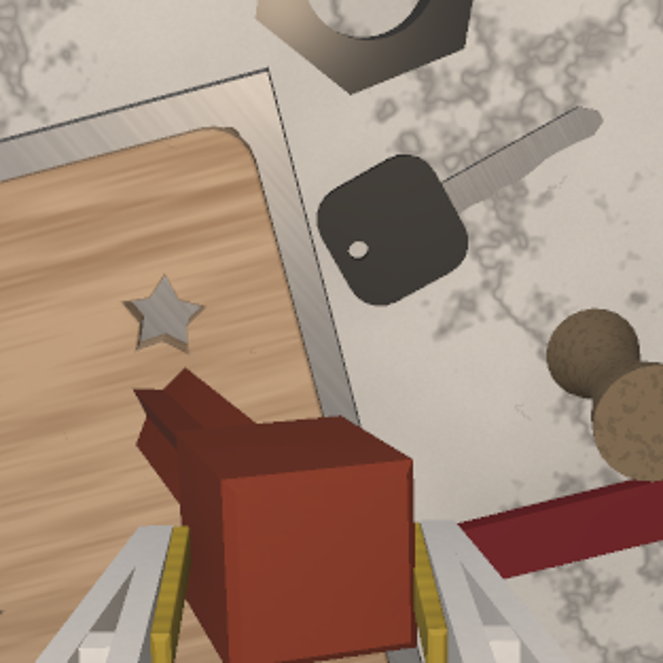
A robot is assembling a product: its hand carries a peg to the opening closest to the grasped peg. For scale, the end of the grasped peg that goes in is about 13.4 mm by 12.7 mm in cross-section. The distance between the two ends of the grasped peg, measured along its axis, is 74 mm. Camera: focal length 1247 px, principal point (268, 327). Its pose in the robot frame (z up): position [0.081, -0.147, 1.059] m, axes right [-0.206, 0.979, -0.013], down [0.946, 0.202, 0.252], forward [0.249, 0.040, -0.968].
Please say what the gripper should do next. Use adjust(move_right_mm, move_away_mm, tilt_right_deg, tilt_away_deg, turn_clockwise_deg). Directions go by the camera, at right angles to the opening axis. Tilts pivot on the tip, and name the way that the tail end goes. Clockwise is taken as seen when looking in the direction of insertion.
adjust(-6.0, -4.7, -13, 12, -13)
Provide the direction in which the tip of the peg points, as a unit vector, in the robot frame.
[0.18, -0.24, -0.95]
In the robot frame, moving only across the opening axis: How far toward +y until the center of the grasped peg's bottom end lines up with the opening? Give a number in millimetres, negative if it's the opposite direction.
-5.4
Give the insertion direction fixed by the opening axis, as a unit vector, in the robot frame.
[0.00, 0.00, -1.00]
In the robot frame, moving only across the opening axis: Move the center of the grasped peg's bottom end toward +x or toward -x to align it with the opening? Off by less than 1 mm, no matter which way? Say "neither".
-x
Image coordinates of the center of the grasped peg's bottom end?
(172, 413)
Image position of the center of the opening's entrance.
(163, 318)
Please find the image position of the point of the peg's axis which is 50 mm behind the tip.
(258, 501)
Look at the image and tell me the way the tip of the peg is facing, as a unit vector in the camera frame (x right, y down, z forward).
[-0.26, -0.12, 0.96]
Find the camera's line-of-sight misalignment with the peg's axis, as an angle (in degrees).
15°
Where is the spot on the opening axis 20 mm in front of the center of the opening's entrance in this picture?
(151, 350)
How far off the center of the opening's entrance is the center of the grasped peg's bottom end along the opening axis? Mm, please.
31.2 mm
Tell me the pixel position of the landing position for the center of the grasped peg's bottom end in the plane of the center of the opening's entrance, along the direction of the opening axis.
(188, 355)
